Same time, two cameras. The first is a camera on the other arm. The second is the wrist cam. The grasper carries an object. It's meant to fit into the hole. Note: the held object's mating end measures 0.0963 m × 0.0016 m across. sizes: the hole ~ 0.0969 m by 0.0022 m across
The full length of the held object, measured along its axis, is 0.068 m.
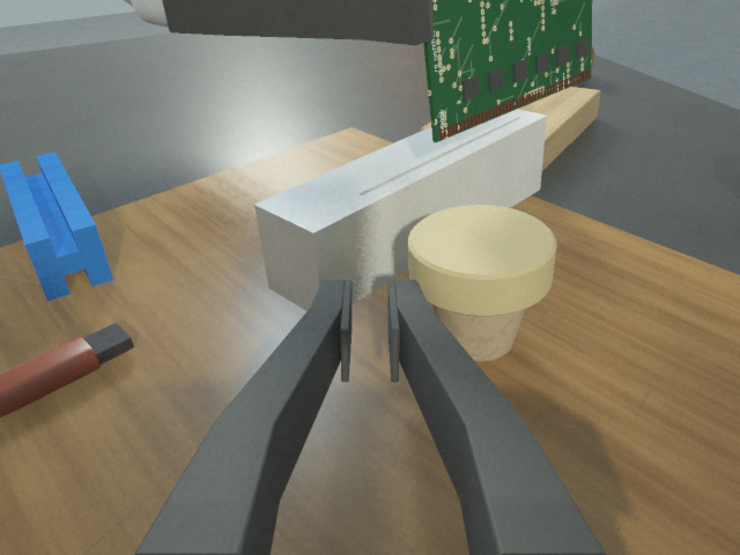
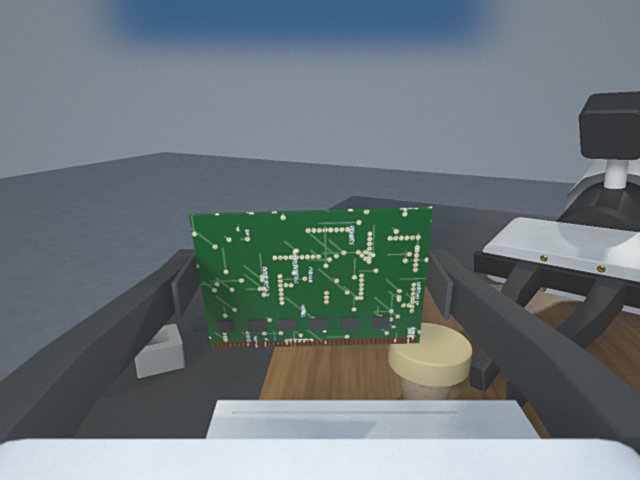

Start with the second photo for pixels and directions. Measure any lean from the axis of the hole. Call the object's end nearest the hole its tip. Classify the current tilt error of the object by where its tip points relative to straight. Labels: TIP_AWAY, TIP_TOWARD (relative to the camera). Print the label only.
TIP_AWAY
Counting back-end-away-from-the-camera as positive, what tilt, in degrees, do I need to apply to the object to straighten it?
8 degrees
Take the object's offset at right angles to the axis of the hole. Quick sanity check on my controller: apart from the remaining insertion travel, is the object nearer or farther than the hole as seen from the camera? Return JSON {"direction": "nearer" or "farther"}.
{"direction": "farther"}
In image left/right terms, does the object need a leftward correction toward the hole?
No
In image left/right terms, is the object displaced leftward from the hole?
Yes
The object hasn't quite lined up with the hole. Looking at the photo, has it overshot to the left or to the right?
It has overshot to the left.
